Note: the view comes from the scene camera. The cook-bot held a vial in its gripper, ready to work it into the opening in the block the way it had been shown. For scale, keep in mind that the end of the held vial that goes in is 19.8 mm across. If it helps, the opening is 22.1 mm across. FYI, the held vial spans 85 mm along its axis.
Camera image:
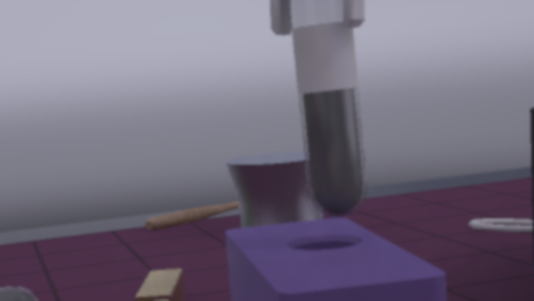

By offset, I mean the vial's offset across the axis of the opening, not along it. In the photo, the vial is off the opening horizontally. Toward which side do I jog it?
The left side

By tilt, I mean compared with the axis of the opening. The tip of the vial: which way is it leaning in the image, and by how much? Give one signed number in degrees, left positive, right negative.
-1.9°

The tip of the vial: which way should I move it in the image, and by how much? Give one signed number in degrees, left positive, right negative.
1.9°
